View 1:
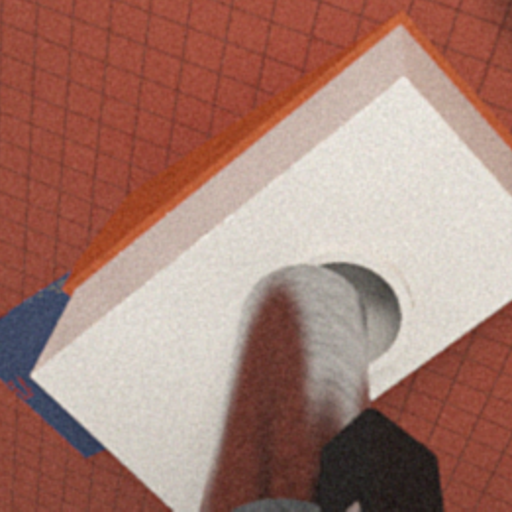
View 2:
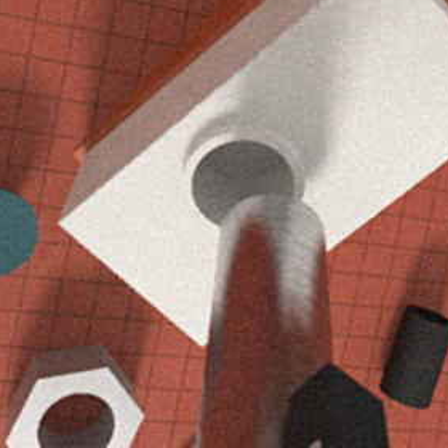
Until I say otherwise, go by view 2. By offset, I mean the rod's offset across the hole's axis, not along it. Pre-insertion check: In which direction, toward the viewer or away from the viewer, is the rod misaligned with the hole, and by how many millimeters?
Away from the viewer, 6.0 mm
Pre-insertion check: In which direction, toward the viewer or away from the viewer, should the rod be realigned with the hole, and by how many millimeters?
Toward the viewer, 6.0 mm
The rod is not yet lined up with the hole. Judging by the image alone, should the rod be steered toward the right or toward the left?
Toward the left
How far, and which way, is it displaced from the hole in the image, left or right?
6.8 mm right
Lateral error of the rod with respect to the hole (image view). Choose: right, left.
Right
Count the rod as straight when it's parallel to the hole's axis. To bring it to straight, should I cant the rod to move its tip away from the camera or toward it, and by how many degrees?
Tip away from the camera, 5°
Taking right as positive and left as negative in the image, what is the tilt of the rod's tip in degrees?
2°
